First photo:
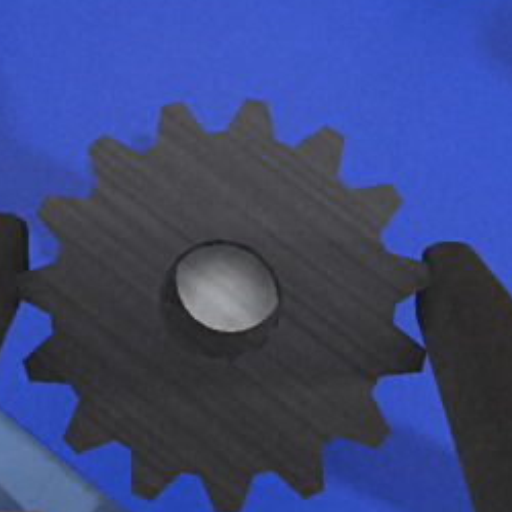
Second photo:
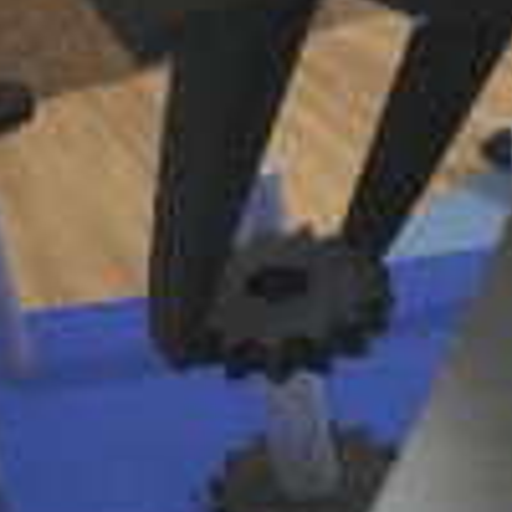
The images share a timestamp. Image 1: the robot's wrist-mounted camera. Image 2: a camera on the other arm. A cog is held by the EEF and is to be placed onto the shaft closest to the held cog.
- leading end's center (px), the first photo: (220, 301)
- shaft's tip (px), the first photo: (230, 277)
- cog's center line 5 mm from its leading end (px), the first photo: (220, 301)
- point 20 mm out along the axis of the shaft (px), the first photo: (236, 271)
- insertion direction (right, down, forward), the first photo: [0.04, 0.10, 0.99]
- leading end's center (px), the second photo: (284, 318)
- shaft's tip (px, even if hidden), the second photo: (281, 322)
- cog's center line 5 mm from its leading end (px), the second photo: (280, 296)
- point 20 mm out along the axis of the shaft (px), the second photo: (267, 230)
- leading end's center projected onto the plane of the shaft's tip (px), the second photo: (286, 329)
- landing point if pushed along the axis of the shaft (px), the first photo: (219, 301)
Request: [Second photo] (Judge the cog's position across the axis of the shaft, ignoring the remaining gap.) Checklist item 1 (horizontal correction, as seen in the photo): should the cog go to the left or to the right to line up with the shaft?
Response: Left
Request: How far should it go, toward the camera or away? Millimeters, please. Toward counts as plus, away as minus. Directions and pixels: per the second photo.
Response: -2.8 mm
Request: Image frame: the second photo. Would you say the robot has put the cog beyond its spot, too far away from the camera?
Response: No
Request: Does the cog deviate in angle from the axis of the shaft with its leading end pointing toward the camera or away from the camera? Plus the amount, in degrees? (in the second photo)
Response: 0.5° away
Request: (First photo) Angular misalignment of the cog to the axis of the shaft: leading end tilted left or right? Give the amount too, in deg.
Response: 0.9° right
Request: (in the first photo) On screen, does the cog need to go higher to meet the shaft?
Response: Yes
